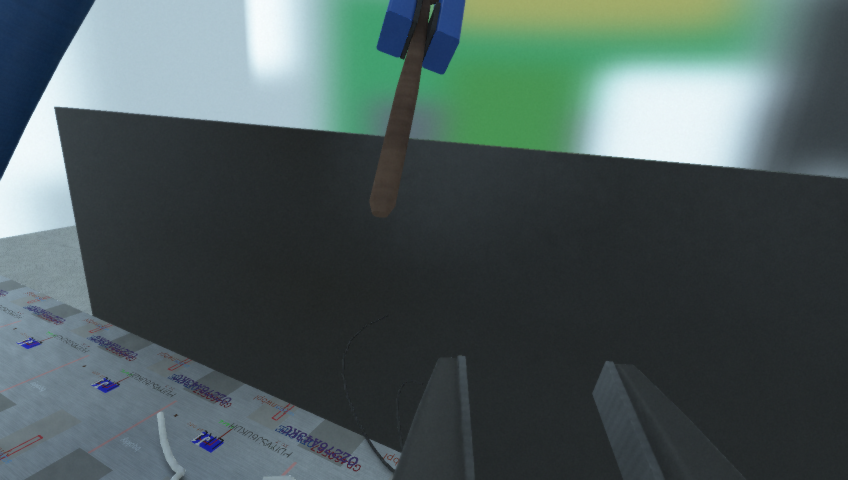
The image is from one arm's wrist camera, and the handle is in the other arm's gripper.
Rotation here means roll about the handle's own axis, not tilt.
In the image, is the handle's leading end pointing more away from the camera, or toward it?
toward
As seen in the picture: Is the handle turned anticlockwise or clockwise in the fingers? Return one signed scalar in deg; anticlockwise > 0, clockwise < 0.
21.8
